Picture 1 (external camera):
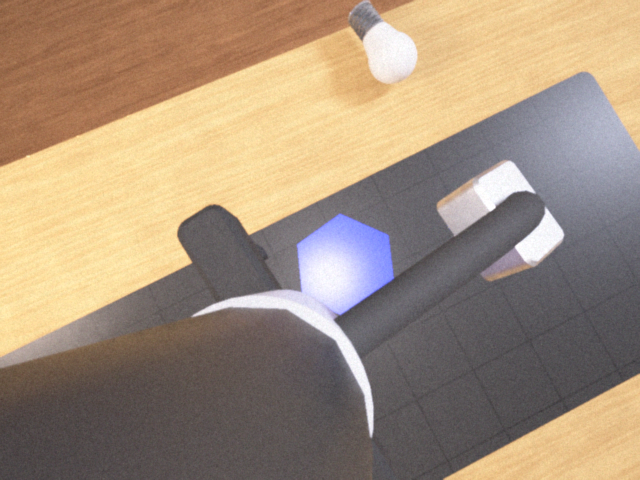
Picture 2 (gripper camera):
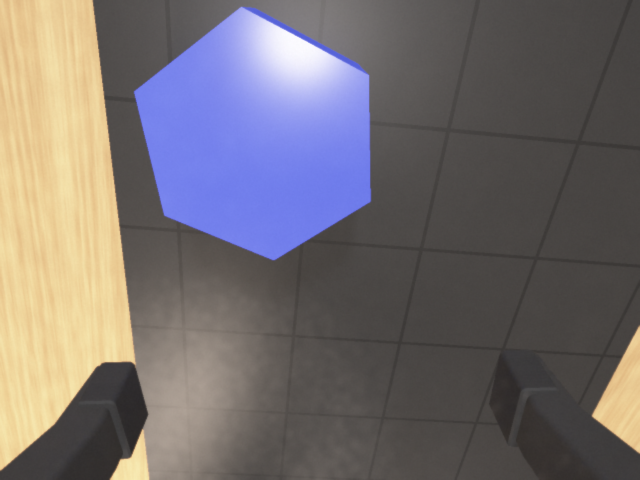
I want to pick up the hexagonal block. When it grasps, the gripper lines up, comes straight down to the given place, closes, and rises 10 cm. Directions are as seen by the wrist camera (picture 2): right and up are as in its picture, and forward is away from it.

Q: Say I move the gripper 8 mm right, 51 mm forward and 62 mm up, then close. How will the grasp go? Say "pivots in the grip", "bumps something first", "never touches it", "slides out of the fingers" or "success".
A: bumps something first

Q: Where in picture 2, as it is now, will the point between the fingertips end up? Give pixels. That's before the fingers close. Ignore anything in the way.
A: (338, 188)

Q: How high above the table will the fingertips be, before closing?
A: 14 mm
